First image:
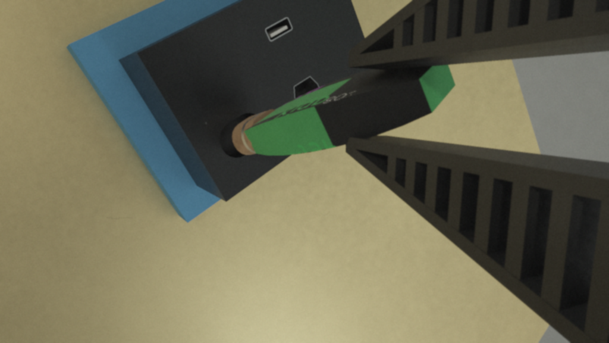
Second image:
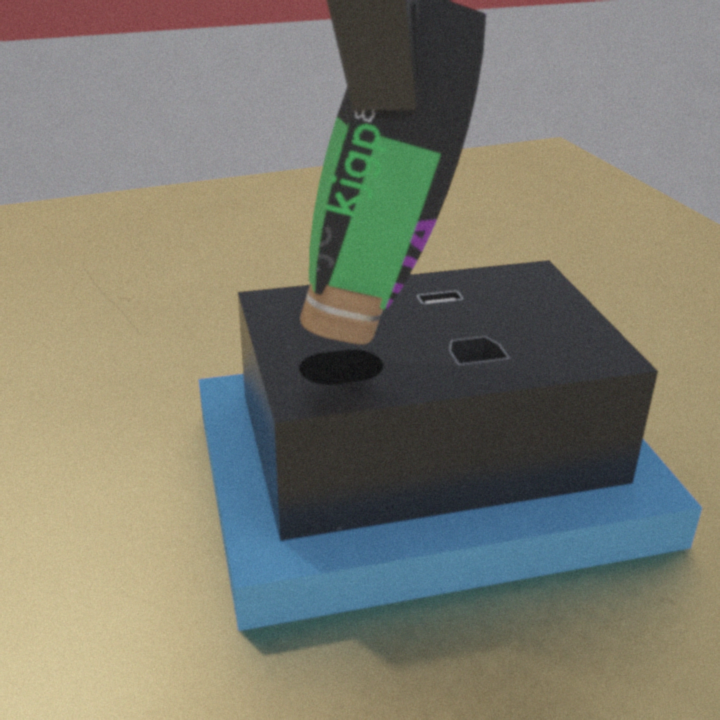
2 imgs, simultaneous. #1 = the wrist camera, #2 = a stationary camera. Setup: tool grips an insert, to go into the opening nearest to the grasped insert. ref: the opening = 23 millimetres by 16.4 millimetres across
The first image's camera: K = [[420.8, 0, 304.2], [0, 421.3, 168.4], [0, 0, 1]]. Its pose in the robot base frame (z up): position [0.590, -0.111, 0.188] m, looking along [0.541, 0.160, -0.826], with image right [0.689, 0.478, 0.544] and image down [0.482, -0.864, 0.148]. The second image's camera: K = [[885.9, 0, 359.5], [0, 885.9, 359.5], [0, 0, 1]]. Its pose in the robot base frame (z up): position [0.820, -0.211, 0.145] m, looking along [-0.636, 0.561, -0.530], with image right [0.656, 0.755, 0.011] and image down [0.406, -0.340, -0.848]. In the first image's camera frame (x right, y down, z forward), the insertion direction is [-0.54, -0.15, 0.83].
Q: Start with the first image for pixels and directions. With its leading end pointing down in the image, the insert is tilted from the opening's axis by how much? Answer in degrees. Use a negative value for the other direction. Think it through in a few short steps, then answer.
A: Leading end at (249, 135)
50 mm back along its center line: (341, 109)
If it were straight, that would be at (317, 148)
The difference has a component of 43.6 px up in the image
At about 3.05 px/mm, that's 43.6 / 3.05 = 14.3 mm
Its tail end leans asin(14.3 / 50) = 17° that way, so its leading end points down in the image
Answer: 17
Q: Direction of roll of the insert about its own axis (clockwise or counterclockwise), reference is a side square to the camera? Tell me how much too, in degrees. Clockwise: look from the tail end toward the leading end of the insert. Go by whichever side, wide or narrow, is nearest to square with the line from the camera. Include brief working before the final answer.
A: Across its leading end, its midline runs from (242, 121) to (256, 148)
Square to the camera, that would run from (245, 120) to (254, 150)
So it's rolled about 15° counterclockwise
Answer: 15° counterclockwise
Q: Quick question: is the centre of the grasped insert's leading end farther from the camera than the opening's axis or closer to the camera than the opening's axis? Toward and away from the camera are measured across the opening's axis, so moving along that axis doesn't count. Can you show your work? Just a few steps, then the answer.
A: The first image: leading end at (249, 135), opening at (243, 135)
The second image: leading end at (335, 330), opening at (341, 366)
Let g be the gap along the axis, d the offset away from the first image's camera, and s the offset downward in the first image
s ≈ -0.5 mm
In the first image it looks 2.7 mm out along the axis: 0.43 g + 0.9 d = 2.7
In the second image it looks 9.5 mm out along the axis: 0.84 g - 0.25 d - 0.47 s = 9.5
Solving: g = 10.4 mm, d = -2.0 mm
Answer: closer
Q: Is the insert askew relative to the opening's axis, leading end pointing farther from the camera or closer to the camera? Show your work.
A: Leading end at (249, 135)
50 mm back along its center line: (341, 109)
If it were straight, that would be at (317, 148)
The difference has a component of 21.3 px farther from the camera
At about 2.44 px/mm, that's 21.3 / 2.44 = 8.7 mm
Its tail end leans asin(8.7 / 50) = 10° that way, so its leading end points closer to the camera
Answer: closer
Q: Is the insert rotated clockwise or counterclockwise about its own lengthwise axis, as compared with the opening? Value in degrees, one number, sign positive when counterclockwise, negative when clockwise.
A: -3
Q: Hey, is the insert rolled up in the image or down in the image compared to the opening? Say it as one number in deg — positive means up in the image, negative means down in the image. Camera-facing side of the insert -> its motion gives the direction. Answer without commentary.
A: 3
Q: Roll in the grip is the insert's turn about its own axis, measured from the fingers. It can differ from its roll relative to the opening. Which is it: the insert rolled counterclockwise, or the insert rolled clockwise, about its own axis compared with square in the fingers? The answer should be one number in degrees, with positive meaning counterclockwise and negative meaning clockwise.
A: 25
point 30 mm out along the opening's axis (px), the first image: (276, 141)
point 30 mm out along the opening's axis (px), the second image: (341, 265)
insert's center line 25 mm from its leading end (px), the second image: (364, 242)
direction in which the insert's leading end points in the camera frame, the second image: [-0.30, 0.89, 0.35]
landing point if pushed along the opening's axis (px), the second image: (336, 363)
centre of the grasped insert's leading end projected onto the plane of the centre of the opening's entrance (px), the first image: (239, 133)
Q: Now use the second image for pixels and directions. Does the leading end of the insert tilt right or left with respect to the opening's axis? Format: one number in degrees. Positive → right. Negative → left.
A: -17
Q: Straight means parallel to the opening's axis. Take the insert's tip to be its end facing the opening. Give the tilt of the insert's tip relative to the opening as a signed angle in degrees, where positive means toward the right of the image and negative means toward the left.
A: -17°
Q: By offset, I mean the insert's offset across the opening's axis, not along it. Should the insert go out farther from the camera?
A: No
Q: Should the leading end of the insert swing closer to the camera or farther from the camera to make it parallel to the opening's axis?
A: farther
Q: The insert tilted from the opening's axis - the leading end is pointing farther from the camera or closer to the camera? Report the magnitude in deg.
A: 10° closer
